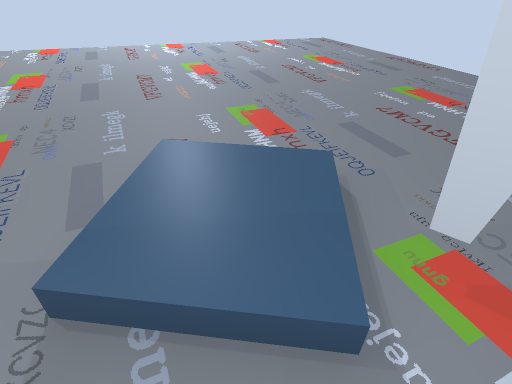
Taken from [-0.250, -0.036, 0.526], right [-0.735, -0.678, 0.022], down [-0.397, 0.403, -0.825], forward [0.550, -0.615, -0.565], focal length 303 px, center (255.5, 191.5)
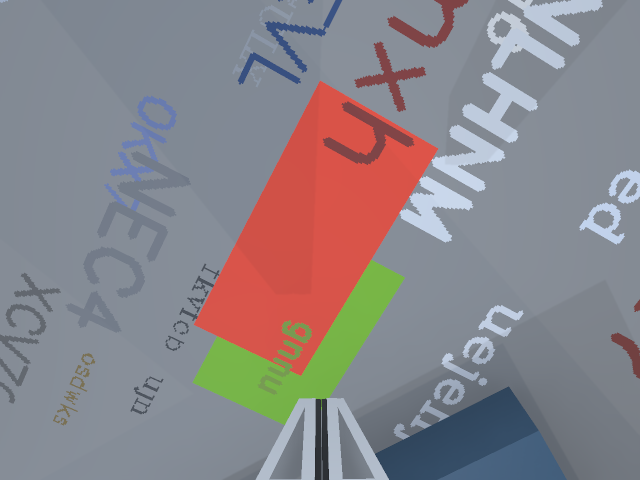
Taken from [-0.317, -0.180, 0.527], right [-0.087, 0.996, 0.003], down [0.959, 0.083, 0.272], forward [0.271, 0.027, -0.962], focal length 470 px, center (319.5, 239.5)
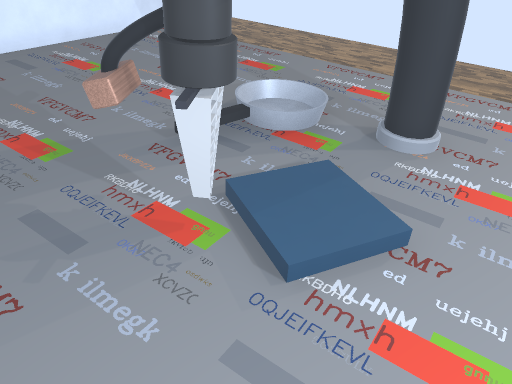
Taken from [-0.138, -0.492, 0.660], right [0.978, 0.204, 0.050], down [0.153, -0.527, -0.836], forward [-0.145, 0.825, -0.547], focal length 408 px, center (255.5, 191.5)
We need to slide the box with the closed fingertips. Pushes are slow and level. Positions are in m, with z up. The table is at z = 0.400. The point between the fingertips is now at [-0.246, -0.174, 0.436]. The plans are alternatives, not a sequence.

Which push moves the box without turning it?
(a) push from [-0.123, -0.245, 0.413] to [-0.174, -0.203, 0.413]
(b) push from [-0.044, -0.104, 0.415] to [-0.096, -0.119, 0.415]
(b)

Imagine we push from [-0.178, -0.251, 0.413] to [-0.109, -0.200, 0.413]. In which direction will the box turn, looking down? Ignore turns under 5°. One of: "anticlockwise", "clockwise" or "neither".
anticlockwise

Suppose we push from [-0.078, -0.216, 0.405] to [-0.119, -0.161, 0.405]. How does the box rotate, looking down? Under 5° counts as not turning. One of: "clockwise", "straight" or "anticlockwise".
straight

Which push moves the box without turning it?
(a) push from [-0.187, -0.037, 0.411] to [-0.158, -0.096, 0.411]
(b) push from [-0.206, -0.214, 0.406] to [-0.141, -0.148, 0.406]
(a)

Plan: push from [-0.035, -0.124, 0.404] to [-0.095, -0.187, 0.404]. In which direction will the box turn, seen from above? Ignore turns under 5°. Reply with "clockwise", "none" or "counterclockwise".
clockwise

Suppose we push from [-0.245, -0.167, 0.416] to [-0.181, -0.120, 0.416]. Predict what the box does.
It slides, and turns clockwise by about 20° (seen from above).

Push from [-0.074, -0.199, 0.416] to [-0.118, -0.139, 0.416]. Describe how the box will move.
It slides, and turns counterclockwise by about 10° (seen from above).

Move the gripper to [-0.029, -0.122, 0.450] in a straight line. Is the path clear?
Yes.

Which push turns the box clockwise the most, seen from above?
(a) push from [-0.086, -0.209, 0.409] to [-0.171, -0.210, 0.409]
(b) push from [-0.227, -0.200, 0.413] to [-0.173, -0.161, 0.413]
(a)

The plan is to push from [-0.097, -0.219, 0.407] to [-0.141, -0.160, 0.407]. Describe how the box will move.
It slides, and turns clockwise by about 15° (seen from above).

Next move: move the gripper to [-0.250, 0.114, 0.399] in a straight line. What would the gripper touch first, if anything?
The pan

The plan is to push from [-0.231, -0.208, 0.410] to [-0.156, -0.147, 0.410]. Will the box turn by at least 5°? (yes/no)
no

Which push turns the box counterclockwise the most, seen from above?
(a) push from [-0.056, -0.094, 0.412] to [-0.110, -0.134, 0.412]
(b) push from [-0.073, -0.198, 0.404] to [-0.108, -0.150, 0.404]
(b)
